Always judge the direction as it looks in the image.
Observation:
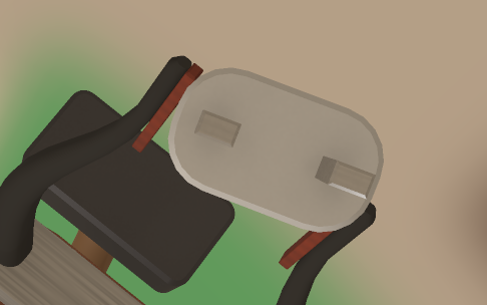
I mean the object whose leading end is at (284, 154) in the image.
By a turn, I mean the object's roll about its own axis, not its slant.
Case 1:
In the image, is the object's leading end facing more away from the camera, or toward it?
Toward
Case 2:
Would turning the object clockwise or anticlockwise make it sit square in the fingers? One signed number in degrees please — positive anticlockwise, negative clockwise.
-18
